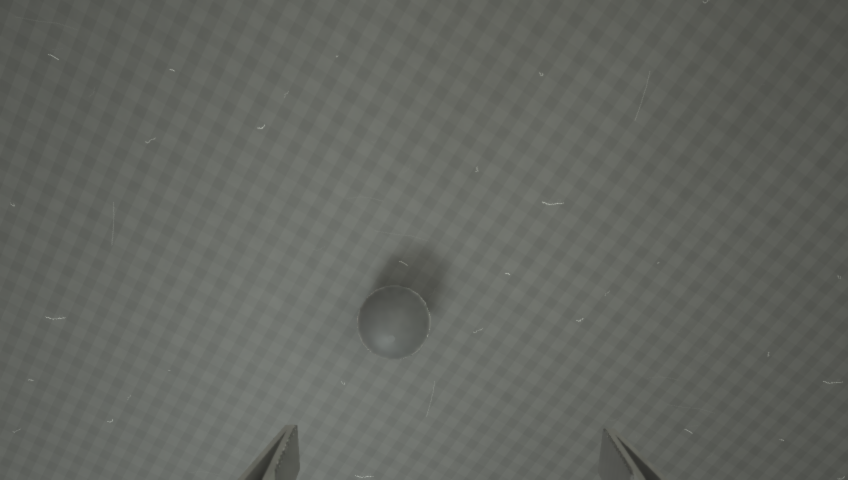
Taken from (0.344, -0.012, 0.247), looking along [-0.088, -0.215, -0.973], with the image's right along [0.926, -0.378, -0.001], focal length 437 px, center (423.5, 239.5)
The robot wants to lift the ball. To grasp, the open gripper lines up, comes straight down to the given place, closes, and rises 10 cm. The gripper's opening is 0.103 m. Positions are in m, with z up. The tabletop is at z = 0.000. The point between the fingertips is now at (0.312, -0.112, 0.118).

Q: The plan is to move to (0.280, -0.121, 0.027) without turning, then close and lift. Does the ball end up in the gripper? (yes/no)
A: no

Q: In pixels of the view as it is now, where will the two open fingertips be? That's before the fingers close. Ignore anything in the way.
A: (300, 365) and (485, 367)

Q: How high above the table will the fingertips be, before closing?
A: 0.027 m

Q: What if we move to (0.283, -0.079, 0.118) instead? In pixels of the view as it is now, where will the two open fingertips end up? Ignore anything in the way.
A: (174, 396) and (484, 399)

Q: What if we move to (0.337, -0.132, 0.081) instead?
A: (394, 405) and (634, 408)
